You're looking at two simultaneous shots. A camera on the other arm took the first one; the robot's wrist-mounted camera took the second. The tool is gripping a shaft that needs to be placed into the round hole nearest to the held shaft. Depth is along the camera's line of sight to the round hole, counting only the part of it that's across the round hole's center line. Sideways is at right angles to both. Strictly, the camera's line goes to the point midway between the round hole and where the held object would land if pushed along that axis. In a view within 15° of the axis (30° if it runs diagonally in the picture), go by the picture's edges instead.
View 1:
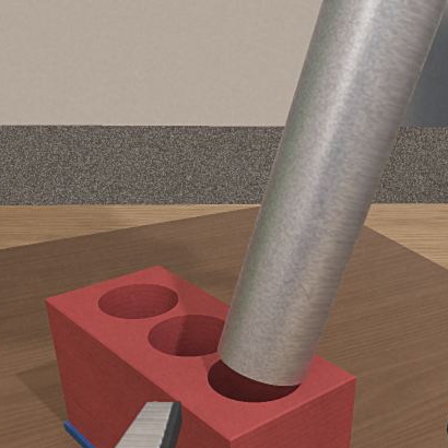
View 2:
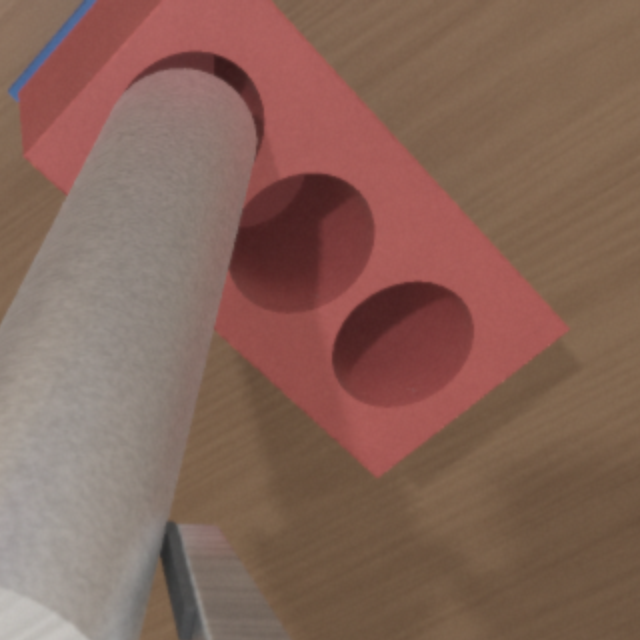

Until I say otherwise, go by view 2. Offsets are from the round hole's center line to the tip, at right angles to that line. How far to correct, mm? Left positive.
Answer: -2.3 mm

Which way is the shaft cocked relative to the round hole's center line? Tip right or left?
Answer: Right

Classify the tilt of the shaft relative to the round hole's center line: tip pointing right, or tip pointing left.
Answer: Right
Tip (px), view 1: [262, 361]
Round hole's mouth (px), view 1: [255, 375]
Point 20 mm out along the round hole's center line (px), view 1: [254, 314]
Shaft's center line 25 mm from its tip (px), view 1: [289, 281]
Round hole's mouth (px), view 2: [186, 133]
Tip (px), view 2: [178, 145]
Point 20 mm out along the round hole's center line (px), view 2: [205, 163]
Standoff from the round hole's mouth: 4.3 mm
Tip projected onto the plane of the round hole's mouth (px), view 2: [175, 139]
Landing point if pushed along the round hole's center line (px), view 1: [262, 373]

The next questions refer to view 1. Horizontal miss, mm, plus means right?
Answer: 2.1 mm

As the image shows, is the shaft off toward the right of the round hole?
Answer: Yes
